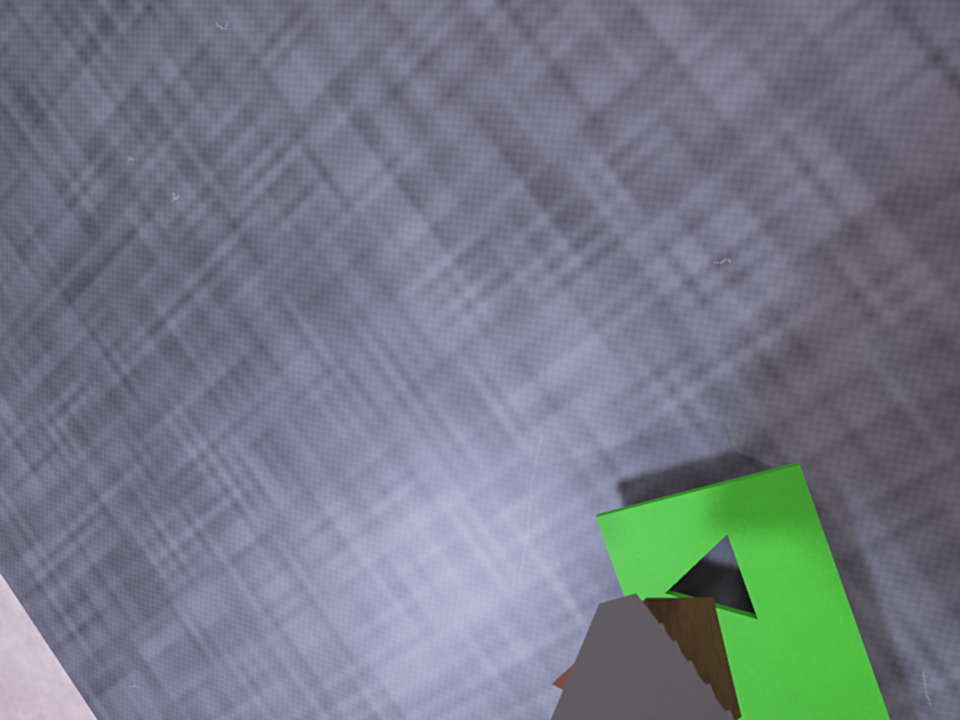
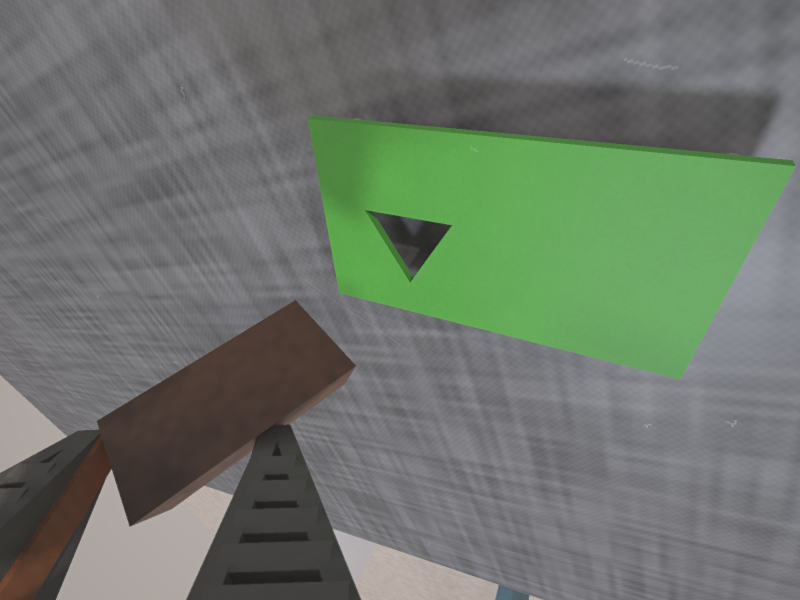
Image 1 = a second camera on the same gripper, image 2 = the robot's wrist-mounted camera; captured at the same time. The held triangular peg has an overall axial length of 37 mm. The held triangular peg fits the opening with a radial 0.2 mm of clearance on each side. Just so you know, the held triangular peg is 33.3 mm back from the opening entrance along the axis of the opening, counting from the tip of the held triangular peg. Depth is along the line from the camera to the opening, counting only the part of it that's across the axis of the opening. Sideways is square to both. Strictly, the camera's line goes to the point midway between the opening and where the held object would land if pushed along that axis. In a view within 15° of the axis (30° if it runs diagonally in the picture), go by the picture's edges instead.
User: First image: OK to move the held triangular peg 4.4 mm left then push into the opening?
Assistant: Not yet. That move goes the wrong way. Tilt the held triangular peg's back end 15° right and 25° to the far side, pivoting on its tip. Shift the held triangular peg 4.4 mm right. Then push it straight in.
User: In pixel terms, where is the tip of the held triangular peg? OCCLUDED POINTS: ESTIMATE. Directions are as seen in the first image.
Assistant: [695, 658]
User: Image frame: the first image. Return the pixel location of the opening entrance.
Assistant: [716, 582]
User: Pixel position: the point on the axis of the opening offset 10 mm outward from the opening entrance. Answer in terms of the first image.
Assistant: [717, 602]
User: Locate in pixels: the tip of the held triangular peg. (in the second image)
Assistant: [331, 350]
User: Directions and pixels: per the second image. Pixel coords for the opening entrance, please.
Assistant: [408, 240]
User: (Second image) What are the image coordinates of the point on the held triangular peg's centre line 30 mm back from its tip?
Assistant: [177, 454]
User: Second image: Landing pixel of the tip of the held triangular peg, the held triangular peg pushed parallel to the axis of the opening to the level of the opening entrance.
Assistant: [403, 254]
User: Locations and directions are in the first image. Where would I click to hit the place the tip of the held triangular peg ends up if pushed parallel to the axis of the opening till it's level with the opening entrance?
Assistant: [696, 580]
